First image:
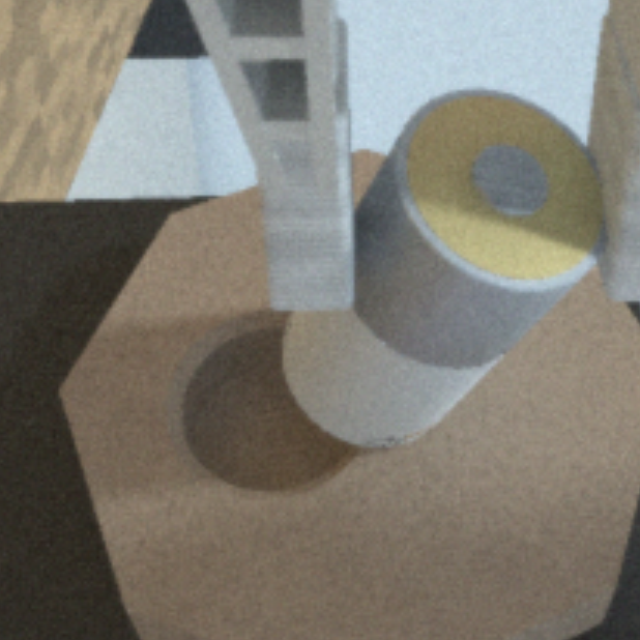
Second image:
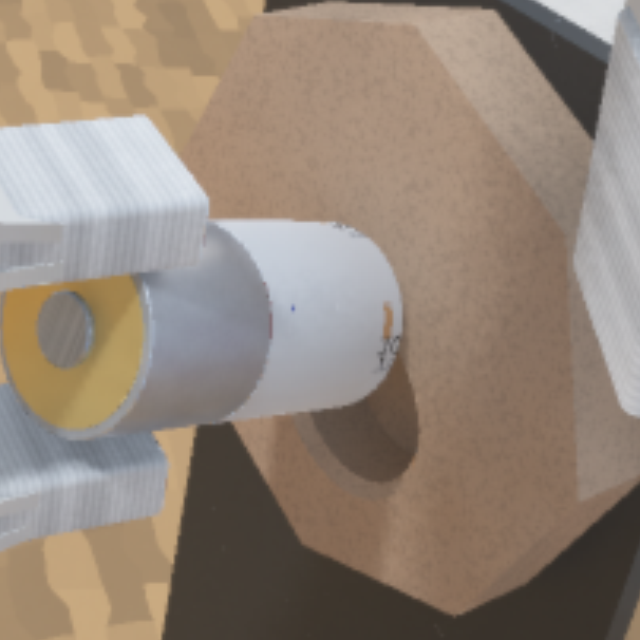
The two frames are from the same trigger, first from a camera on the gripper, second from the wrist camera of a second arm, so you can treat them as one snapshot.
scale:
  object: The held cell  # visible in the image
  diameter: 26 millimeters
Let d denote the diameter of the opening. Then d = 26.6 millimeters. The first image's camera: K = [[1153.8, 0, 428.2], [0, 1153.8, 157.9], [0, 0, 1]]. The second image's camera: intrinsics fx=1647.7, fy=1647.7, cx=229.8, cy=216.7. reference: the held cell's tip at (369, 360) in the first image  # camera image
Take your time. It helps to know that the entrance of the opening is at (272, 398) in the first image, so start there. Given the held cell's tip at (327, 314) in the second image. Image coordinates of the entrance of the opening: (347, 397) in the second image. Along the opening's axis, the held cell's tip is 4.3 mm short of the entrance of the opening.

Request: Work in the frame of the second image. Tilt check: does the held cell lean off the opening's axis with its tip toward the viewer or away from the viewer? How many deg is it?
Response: 18° away
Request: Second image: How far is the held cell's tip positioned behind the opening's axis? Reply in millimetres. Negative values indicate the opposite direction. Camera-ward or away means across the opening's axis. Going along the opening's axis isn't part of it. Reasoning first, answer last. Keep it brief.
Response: The second image: tip at (327, 314), opening at (347, 397)
The first image: tip at (369, 360), opening at (272, 398)
Let g be the gap along the axis, d the offset away from the second image's camera, and s the offset downward in the second image
s ≈ -12.1 mm
In the second image it looks -1.3 mm out along the axis: 0.81 g + 0.58 d + 0.02 s = -1.3
In the first image it looks 14.4 mm across the axis (right is positive): -0.58 d - 0.82 s = 14.4
Solving: g = 4.2 mm, d = -7.7 mm
Final answer: -7.7
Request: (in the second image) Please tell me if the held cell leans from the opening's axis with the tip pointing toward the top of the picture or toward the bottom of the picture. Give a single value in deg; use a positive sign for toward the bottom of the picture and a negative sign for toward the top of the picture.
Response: 8
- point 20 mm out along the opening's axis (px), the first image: (260, 323)
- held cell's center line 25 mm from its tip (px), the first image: (429, 283)
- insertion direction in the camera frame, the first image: [-0.02, 0.65, 0.76]
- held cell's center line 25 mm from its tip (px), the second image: (210, 321)
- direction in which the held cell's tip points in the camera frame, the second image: [0.65, 0.01, 0.76]
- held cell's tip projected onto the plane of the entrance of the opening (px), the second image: (350, 306)
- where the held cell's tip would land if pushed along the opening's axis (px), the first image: (370, 375)
